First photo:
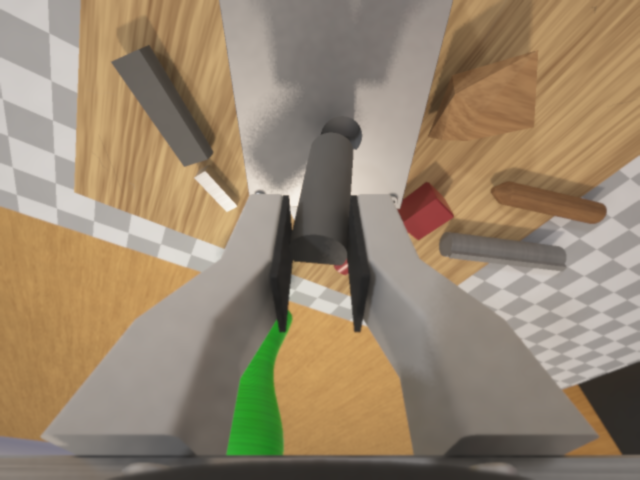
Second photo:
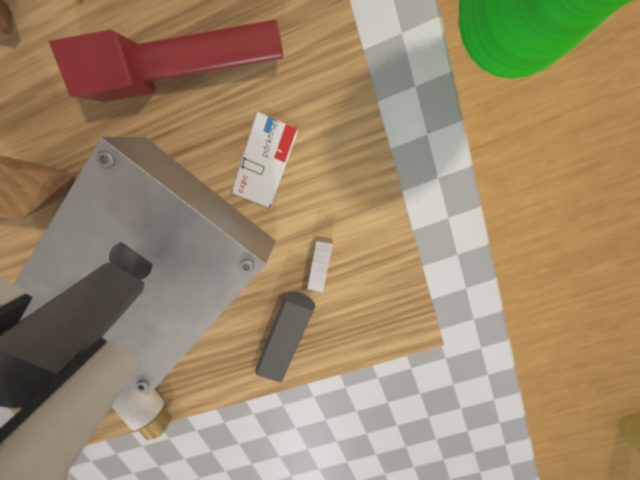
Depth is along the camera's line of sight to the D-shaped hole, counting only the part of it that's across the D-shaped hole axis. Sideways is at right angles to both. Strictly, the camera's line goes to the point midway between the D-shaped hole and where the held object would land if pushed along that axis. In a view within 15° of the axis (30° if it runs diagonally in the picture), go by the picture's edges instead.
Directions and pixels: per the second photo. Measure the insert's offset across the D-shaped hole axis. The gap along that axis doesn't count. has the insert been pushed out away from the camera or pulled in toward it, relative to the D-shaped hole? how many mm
pulled in toward the camera, 1.7 mm

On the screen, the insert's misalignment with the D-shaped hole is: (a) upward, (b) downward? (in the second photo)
(b) downward

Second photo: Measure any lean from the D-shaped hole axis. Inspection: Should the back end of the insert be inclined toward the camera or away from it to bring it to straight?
The back end should be inclined 10.4° away from the camera.

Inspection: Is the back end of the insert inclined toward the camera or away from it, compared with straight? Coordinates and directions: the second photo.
The back end is inclined 10.4° toward the camera.
